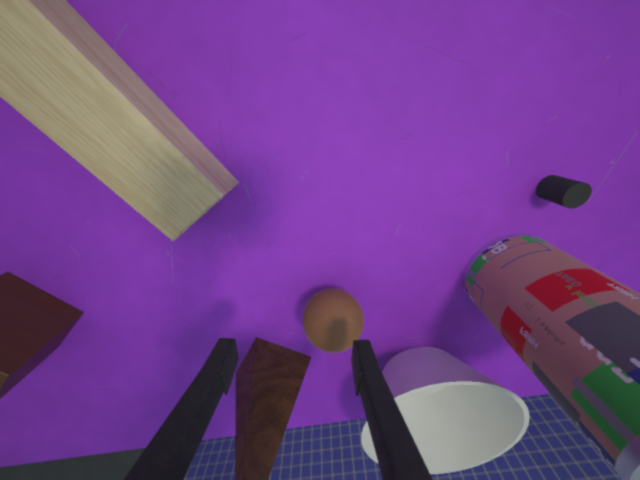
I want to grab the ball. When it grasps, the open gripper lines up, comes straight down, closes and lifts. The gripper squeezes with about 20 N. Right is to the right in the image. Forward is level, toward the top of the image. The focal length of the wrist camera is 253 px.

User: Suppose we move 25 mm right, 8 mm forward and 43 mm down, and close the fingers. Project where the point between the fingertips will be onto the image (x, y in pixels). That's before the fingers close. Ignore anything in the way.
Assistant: [337, 288]

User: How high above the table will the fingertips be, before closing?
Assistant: 29 mm

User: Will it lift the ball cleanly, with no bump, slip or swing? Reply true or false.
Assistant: false

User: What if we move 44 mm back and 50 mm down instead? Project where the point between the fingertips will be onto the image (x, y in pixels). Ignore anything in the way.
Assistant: [302, 336]

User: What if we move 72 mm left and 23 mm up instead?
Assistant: [129, 393]

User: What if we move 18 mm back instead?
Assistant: [296, 371]

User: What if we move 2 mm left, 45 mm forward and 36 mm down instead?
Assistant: [293, 243]

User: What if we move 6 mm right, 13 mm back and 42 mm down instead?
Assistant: [309, 313]

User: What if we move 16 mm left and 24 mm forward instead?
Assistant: [260, 314]

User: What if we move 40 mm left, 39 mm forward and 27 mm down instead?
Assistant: [224, 260]
